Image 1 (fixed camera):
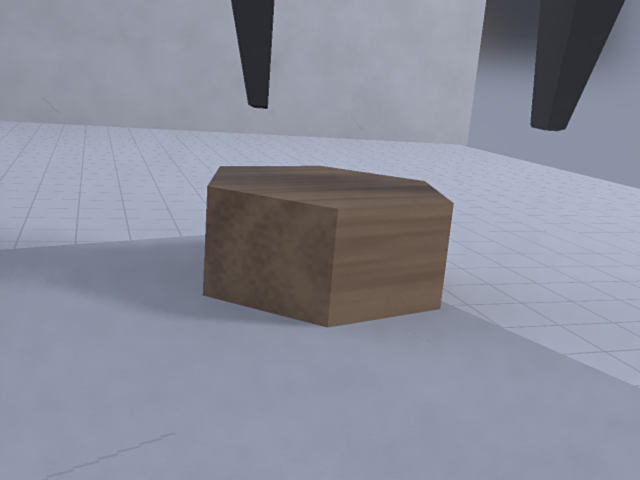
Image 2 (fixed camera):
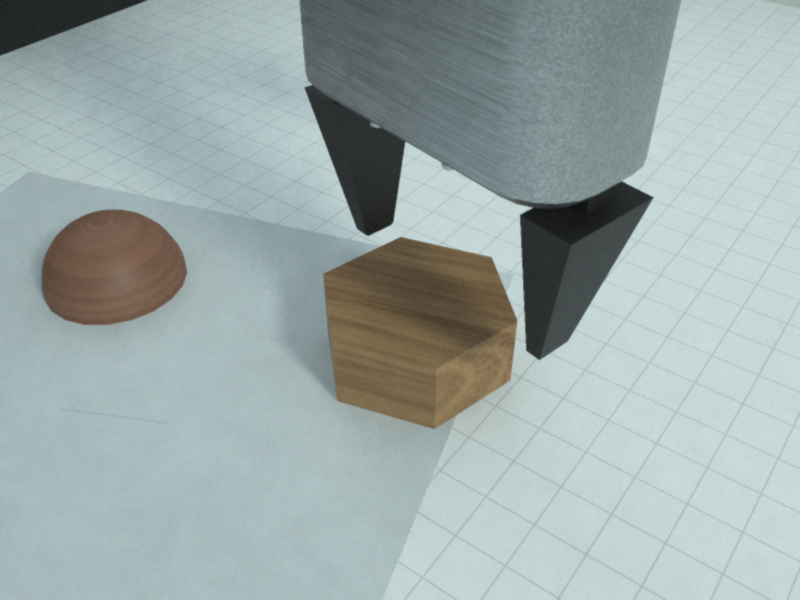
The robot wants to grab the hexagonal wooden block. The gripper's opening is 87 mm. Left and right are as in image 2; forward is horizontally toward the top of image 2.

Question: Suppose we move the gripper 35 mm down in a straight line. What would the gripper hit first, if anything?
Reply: The hexagonal wooden block
